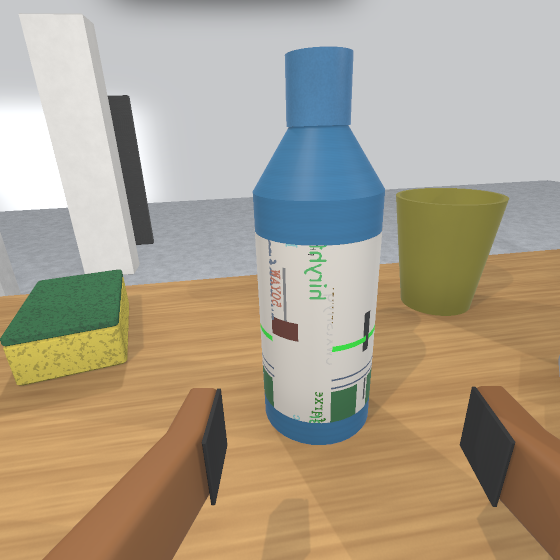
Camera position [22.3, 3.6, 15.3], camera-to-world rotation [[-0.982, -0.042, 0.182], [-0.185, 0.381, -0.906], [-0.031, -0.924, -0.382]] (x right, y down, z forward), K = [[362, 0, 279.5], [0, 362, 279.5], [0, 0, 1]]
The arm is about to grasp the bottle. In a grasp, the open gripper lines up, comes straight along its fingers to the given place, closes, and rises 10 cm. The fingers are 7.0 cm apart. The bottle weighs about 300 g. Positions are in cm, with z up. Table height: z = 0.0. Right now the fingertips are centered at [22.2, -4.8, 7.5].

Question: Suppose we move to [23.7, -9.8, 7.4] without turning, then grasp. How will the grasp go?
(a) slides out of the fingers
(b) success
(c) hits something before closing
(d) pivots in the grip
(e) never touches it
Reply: e

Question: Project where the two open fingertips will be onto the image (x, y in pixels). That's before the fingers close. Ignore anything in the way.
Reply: [230, 331] and [394, 329]

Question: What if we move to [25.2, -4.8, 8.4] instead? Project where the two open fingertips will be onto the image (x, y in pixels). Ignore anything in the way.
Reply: [127, 381] and [360, 380]

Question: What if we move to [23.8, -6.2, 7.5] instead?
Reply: [193, 382] and [402, 381]

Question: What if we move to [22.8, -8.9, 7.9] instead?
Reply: [242, 332] and [421, 330]

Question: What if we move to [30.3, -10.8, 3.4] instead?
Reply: [121, 378] and [253, 377]

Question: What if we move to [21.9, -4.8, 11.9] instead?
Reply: [220, 279] and [508, 274]

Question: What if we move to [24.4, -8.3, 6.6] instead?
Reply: [202, 366] and [376, 365]

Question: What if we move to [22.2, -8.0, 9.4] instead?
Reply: [248, 312] and [448, 309]
